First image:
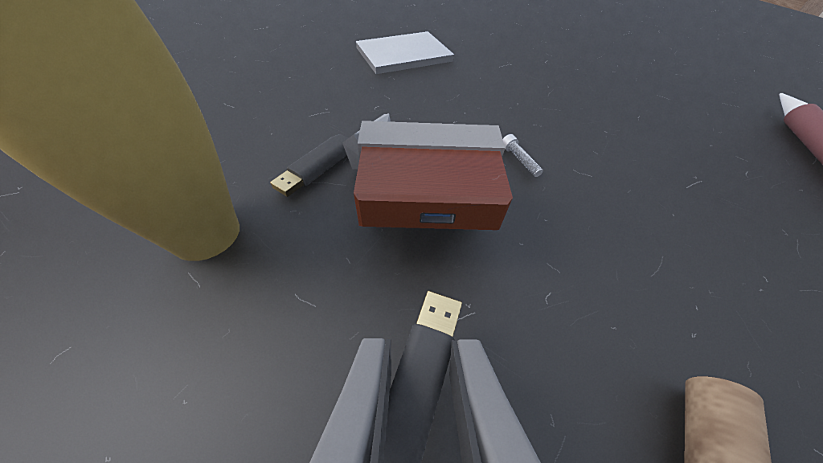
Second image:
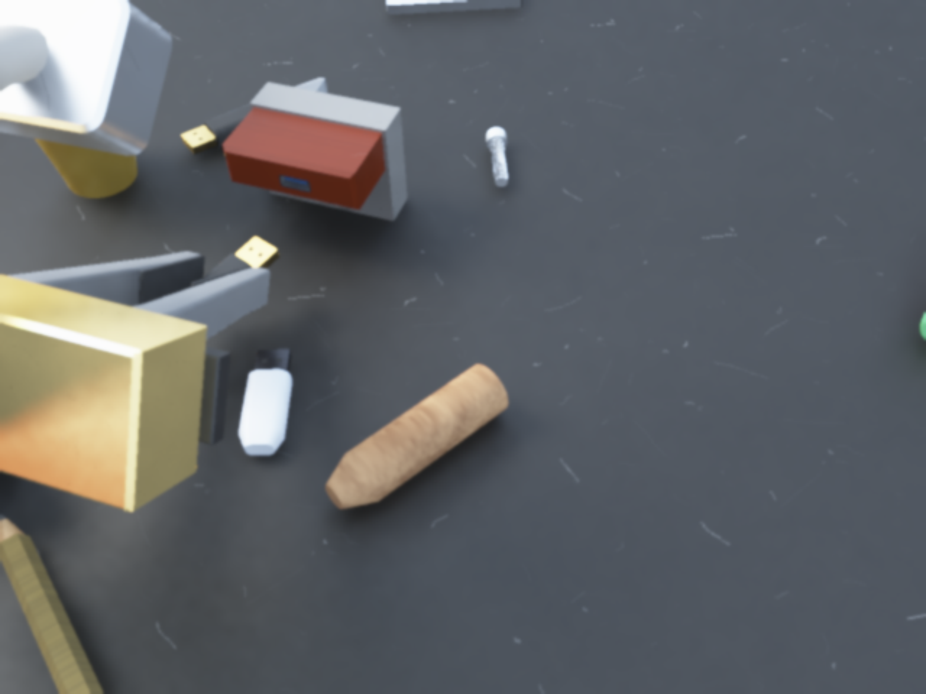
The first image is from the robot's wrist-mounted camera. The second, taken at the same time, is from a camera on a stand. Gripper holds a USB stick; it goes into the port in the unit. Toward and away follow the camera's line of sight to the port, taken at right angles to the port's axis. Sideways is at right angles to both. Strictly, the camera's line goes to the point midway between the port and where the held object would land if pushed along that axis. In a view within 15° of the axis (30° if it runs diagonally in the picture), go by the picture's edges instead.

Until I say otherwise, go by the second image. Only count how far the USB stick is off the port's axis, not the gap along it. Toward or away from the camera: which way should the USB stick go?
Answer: Toward the camera

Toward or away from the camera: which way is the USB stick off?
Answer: Away from the camera

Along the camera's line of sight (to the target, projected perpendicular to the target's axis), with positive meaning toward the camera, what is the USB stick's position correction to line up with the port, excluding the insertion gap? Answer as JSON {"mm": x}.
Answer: {"mm": 4.9}

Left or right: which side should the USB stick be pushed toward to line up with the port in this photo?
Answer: left

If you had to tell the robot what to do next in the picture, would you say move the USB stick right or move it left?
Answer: I'd say move it left.

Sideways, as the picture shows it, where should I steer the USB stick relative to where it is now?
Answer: Further left

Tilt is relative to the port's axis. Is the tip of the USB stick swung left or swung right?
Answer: It's swung right.

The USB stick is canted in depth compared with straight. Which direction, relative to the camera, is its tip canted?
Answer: Toward the camera
